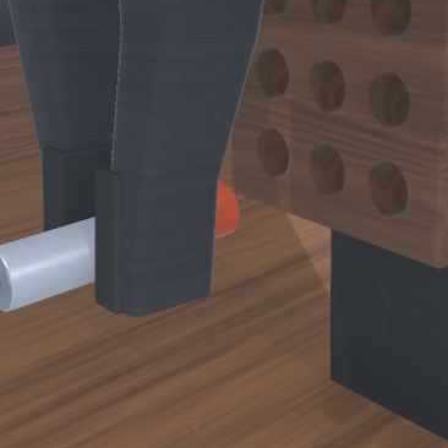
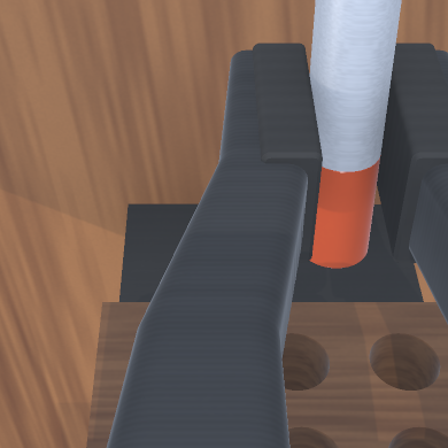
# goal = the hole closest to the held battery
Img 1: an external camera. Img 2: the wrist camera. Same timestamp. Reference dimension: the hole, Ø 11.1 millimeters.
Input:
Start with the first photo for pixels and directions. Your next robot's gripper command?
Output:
Swing the held battery's back end 3 degrees up in the image, pivoting on its tip. Move the held battery 2 mm up in the image and 6 mm toward the camera. Then guide it straight in.
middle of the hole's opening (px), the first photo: (326,169)
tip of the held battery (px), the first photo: (224,206)
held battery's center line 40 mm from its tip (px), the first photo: (20,272)
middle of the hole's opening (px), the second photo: (294,361)
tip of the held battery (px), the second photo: (332,245)
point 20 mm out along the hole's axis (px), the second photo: (303,273)
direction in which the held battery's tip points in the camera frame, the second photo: [0.00, 0.84, 0.55]
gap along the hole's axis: 22 mm
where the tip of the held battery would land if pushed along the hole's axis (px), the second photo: (320,341)
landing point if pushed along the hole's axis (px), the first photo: (311,183)
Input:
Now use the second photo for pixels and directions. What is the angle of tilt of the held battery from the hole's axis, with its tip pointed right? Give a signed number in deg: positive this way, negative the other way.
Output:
0
